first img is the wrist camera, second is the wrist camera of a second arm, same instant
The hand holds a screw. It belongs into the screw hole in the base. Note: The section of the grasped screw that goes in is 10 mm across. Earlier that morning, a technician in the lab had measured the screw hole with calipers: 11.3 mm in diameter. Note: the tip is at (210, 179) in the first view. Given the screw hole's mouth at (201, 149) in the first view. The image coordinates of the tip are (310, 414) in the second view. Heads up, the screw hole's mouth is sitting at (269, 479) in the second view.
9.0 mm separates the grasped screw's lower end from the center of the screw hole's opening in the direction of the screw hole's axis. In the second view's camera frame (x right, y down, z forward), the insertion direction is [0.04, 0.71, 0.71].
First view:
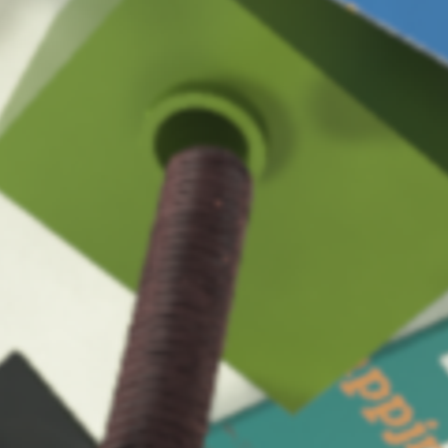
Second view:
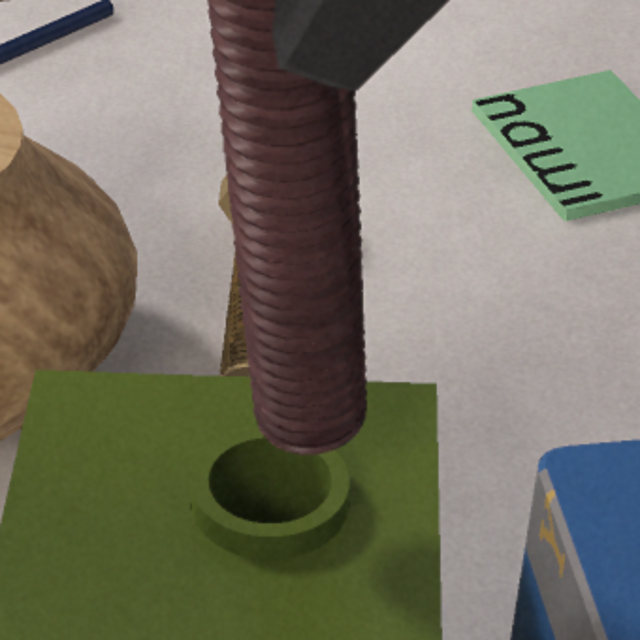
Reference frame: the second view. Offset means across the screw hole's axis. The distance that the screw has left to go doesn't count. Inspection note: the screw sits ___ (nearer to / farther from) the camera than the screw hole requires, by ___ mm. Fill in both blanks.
Nearer to, 0.9 mm
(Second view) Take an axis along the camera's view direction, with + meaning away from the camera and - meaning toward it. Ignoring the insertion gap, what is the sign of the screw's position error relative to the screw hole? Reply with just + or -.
-
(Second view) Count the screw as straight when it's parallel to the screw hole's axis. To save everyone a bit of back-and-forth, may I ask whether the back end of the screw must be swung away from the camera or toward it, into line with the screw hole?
Away
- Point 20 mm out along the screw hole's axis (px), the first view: (161, 252)
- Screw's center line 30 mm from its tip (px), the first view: (166, 384)
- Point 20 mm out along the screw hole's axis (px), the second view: (271, 307)
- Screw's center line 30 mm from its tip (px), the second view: (290, 150)
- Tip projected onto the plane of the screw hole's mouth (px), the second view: (308, 487)
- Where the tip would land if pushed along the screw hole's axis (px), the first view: (226, 135)
